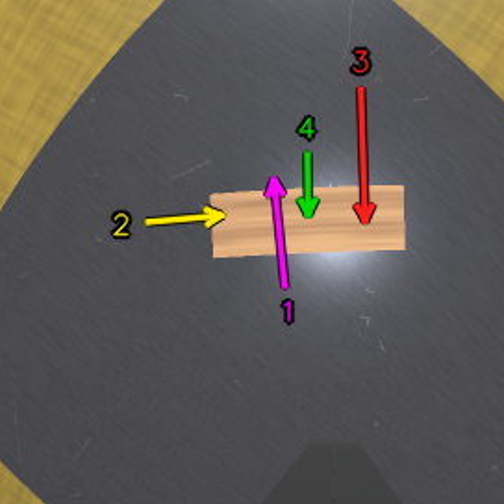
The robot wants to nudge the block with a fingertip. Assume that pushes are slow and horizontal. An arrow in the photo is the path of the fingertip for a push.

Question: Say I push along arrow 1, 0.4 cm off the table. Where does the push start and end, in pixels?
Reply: From [284, 286] to [274, 179]

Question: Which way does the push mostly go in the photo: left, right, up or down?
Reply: up

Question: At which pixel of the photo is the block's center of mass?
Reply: [307, 220]

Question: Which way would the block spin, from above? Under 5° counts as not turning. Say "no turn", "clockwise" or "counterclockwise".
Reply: clockwise
